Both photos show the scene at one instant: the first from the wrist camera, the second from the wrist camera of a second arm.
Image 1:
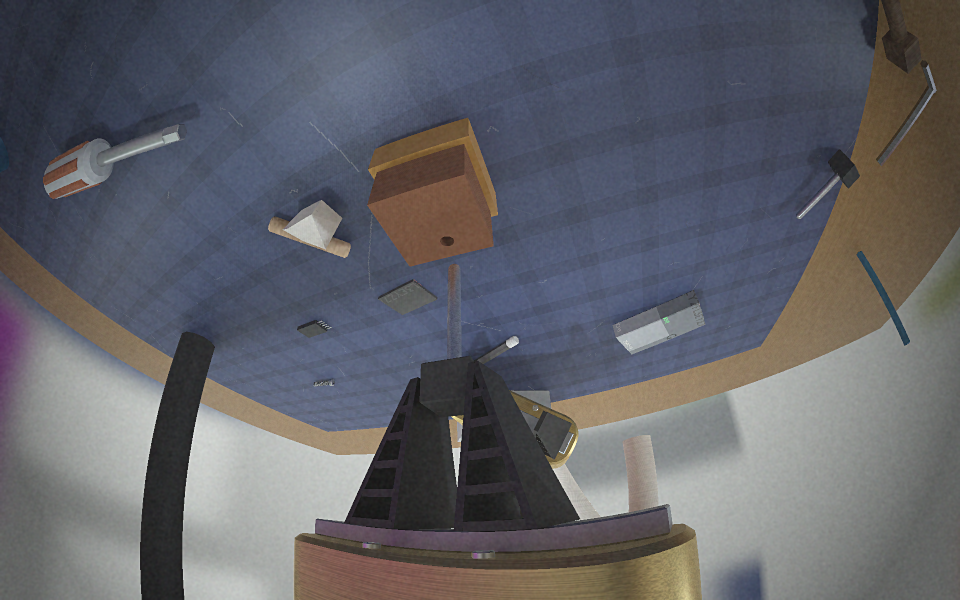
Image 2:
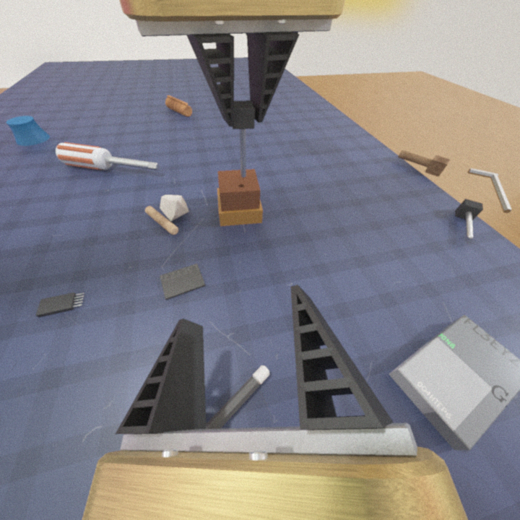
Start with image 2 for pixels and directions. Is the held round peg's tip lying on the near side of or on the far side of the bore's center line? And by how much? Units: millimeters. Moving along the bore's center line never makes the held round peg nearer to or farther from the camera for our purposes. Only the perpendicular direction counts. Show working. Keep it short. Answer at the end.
Image 2: tip at (243, 177), bore at (241, 185)
Image 1: tip at (454, 265), bore at (447, 241)
Let g be the gap along the axis, d the offset away from image 2's camera, and s the offset to the right in image 2
s ≈ 2.2 mm
In image 2 it looks 7.0 mm out along the axis: 0.84 g + 0.55 d = 7.0
In image 1 it looks 9.1 mm out along the axis: 0.71 g - 0.67 d - 0.2 s = 9.1
Solving: g = 10.4 mm, d = -3.2 mm
Answer: 3.2 mm to the near side
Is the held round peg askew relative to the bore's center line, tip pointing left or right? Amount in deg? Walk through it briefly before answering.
Tip at (243, 177)
50 mm back along its center line: (242, 114)
If it were straight, that would be at (242, 114)
The difference has a component of 0.0 px left
At about 1.39 px/mm, that's 0.0 / 1.39 = 0.0 mm
Its rear end leans asin(0.0 / 50) = 0° that way
Answer: 0 degrees
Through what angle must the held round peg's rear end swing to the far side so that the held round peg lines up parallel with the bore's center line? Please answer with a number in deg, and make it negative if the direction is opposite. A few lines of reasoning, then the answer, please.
If it were straight, the held round peg would be seen about 59° from end-on
It's seen about 59° from end-on
Its rear end leans 59 - 59 = 0°
Answer: 0
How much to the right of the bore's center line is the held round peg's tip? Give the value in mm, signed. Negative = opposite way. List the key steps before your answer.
Tip at (243, 177), bore at (241, 185)
Gap along the axis ≈ 10.5 mm
Pushed straight in, it lands at (243, 187)
Its miss has a component of 2.3 px right
Scale that way ≈ 1.08 px/mm
Offset = 2.3 / 1.08 = 2.1 mm
Answer: +2.1
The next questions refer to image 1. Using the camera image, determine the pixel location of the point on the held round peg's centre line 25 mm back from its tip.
(454, 320)
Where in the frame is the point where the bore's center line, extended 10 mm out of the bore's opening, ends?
(446, 260)
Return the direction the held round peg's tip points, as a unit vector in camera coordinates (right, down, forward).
[-0.04, -0.82, 0.58]
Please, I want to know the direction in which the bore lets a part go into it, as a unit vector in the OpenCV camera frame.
[-0.04, -0.82, 0.58]
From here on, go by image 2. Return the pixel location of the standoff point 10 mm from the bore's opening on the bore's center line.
(241, 176)
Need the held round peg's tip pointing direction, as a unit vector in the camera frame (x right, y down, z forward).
[-0.02, 0.63, 0.78]
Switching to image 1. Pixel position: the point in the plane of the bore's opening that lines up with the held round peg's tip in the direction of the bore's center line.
(454, 245)
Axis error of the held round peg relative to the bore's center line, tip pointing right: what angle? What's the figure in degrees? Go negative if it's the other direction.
0
